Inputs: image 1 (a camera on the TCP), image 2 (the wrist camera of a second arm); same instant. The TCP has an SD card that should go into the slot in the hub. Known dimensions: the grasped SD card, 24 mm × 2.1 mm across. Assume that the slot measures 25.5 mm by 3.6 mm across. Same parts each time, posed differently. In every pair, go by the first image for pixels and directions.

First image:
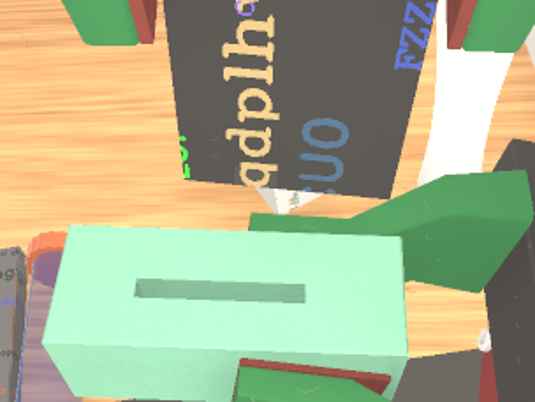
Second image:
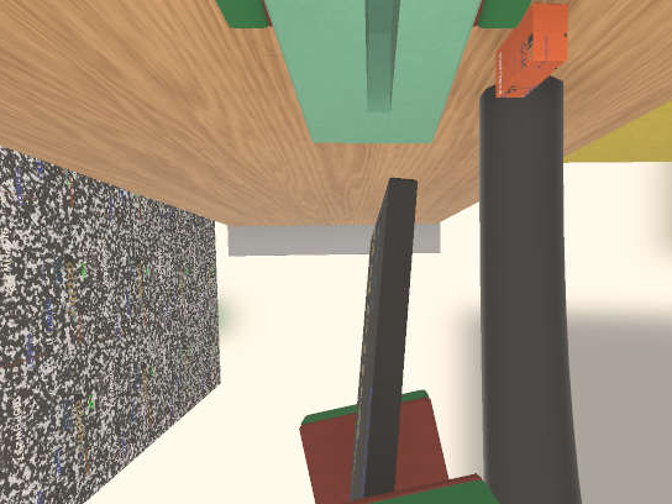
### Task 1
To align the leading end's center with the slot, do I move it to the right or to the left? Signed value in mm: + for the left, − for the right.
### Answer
9.5

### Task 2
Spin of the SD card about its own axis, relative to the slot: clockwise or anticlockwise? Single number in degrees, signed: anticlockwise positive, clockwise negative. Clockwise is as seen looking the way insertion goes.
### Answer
-3

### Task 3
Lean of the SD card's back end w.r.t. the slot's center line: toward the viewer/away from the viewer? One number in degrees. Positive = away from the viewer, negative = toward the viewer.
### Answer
4

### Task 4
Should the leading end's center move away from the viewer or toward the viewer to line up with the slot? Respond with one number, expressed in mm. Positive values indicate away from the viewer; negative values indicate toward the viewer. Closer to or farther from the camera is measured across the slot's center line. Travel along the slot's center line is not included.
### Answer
1.7

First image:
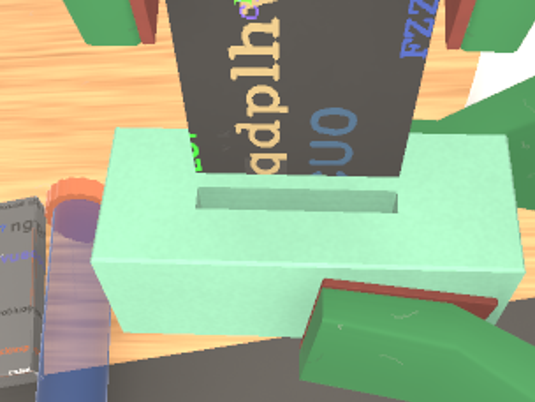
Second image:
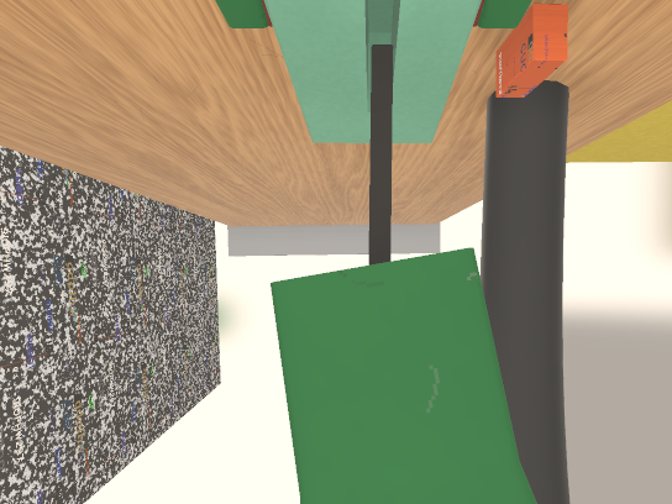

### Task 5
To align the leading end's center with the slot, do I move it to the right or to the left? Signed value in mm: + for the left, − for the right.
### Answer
0.0

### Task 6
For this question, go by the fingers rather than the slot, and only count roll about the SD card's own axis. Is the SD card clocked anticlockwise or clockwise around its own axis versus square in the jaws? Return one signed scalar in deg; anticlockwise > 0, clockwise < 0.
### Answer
0

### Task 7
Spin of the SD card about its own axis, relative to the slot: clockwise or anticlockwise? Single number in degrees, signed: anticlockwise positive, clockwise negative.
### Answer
0

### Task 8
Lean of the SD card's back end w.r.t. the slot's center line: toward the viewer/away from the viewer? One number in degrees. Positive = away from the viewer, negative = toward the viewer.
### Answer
0

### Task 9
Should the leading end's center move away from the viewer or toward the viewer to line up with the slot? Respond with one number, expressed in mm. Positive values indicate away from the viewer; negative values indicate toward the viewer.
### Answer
0.0
